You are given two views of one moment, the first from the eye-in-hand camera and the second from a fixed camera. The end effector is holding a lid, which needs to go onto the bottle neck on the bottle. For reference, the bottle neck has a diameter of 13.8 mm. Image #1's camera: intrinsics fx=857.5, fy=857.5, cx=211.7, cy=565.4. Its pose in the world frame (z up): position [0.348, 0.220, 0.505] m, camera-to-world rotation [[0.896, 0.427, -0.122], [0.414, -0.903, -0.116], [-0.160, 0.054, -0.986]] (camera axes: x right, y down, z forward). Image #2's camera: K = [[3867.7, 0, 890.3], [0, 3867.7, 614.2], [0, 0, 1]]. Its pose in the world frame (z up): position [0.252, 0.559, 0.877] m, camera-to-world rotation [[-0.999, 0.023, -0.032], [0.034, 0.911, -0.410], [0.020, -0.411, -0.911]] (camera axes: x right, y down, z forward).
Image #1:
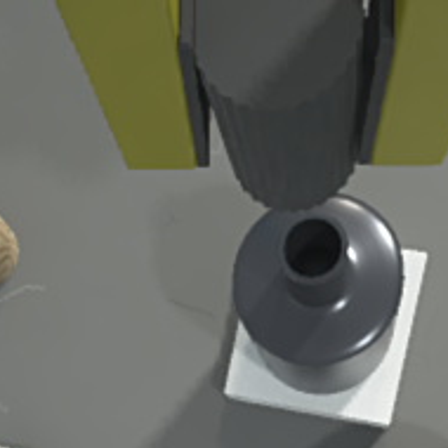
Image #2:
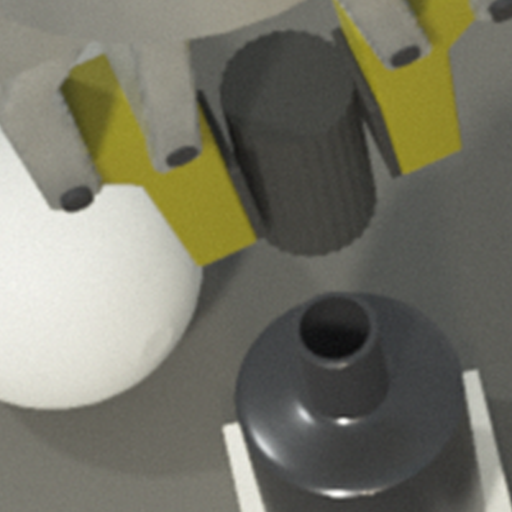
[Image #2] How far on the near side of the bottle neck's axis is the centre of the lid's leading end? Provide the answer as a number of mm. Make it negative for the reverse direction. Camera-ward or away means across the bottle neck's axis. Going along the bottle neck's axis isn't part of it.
1.6

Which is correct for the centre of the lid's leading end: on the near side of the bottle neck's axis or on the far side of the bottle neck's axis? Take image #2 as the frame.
Near side

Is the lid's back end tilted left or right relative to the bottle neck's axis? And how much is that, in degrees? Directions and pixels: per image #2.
0°
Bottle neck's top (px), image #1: (312, 247)
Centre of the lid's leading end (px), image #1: (294, 145)
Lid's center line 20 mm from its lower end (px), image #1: (284, 75)
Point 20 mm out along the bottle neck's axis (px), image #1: (307, 211)
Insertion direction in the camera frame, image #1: [0.16, -0.05, 0.99]
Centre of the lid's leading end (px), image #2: (312, 201)
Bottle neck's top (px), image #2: (334, 328)
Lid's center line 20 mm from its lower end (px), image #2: (296, 130)
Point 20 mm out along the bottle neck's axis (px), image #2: (320, 265)
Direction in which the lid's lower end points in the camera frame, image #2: [-0.02, 0.41, 0.91]
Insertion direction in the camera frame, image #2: [-0.02, 0.41, 0.91]
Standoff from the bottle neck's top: 41.6 mm
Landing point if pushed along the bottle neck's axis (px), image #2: (343, 335)
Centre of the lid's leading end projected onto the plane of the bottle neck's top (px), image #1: (308, 238)
